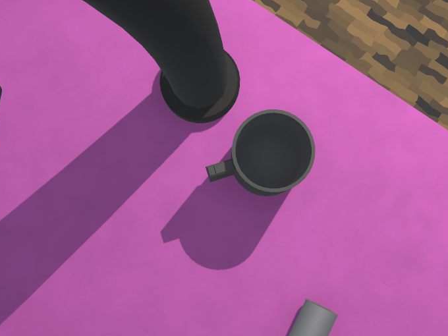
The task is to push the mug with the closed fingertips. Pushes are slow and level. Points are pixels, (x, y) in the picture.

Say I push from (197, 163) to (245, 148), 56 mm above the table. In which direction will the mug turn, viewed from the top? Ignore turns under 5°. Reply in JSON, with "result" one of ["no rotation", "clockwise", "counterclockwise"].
{"result": "clockwise"}
